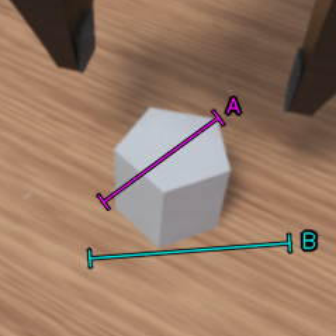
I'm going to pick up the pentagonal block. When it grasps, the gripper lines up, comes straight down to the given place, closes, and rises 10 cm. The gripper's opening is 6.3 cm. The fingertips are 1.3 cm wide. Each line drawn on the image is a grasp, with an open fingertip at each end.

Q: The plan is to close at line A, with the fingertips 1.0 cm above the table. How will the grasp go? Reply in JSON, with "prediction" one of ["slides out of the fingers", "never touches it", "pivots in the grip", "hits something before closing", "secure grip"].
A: {"prediction": "secure grip"}
